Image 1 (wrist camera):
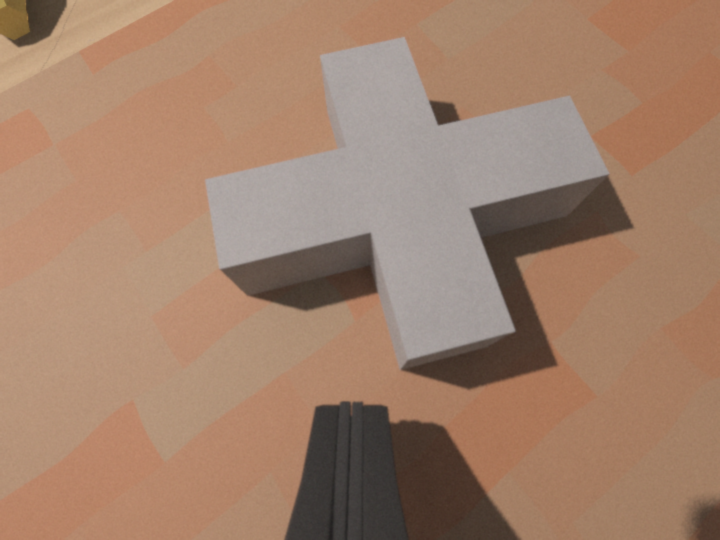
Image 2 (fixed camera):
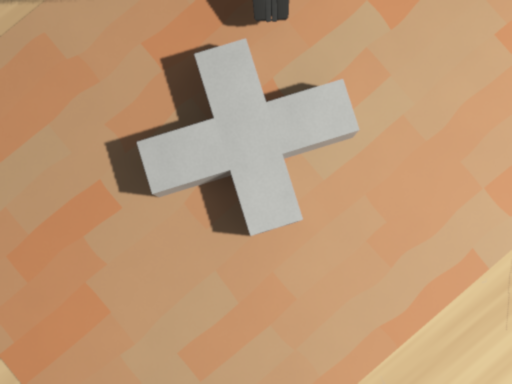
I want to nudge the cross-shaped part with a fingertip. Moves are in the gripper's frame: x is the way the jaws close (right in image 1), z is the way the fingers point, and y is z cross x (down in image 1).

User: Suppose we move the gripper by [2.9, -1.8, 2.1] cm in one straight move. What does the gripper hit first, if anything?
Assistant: The cross-shaped part
